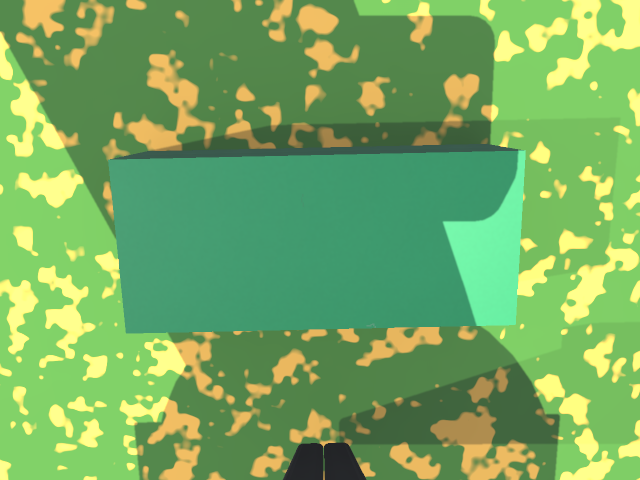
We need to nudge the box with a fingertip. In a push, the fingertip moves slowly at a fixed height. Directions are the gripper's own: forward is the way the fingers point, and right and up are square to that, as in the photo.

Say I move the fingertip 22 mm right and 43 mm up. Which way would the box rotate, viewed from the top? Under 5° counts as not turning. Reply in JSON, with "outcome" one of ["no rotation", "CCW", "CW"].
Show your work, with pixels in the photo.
The push goes from (323, 454) to (433, 257).
In the photo, it goes mostly up.
The center of mass is at (318, 232). Projected to the push's height, it's at (318, 227).
The push's line passes right of the center of mass.
Pushing up, right of the center of mass, turns it counterclockwise.
Answer: {"outcome": "CCW"}
